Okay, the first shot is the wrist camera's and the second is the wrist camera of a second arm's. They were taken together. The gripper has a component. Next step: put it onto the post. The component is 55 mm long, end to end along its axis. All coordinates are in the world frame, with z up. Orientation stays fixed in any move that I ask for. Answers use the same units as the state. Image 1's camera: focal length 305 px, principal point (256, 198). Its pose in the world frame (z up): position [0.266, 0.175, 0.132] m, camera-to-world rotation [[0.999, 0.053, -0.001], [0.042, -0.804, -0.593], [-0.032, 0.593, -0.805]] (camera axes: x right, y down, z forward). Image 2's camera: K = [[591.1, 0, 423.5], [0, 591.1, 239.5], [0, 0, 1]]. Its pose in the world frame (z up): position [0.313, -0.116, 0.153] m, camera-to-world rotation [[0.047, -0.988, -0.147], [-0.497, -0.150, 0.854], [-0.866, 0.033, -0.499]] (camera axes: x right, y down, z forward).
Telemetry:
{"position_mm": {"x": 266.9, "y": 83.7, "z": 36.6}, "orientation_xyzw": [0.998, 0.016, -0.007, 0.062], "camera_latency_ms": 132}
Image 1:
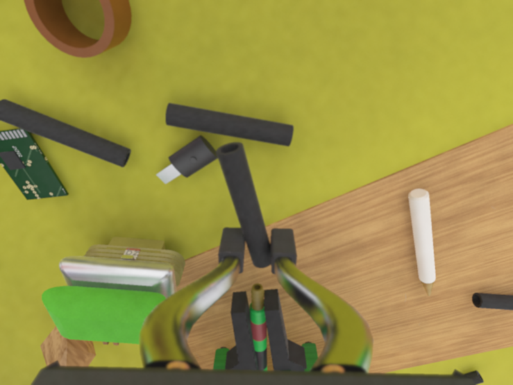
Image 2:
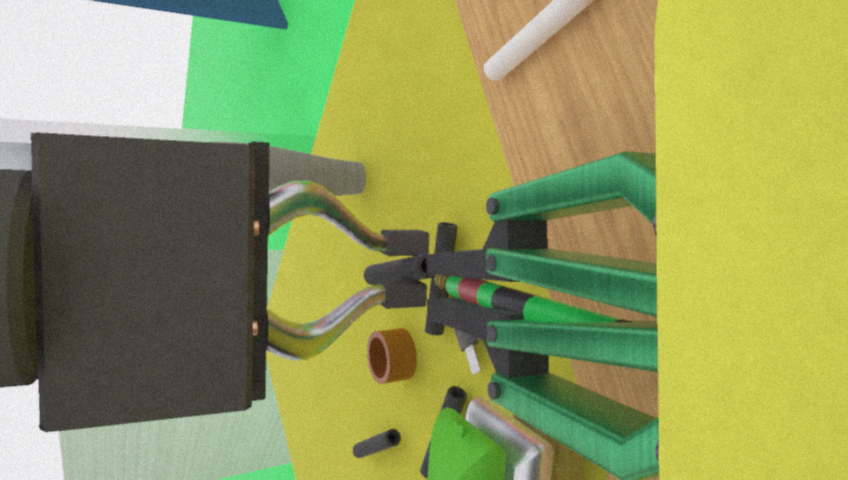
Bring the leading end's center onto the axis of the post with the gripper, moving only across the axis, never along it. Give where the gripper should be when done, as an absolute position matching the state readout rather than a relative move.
{"x": 263.9, "y": 83.7, "z": 38.4}
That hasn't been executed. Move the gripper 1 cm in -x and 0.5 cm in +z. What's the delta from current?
{"x": -10.0, "y": 0.0, "z": 5.0}
